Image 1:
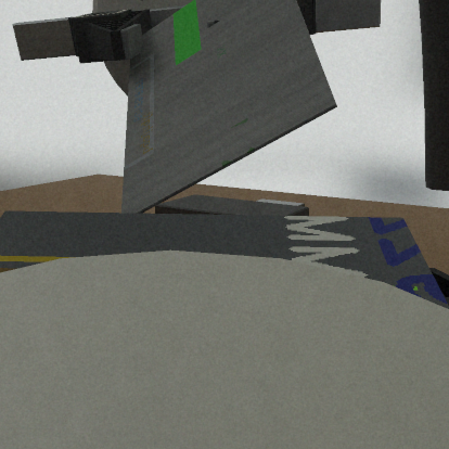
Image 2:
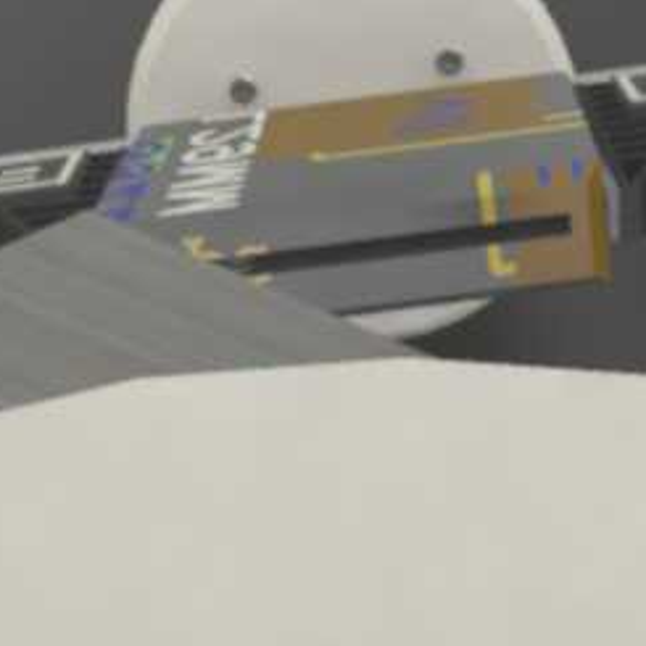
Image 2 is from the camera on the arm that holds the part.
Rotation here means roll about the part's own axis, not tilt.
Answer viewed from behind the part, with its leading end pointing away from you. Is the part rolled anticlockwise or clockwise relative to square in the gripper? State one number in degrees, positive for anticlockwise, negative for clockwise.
-24.8

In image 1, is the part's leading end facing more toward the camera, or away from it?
toward
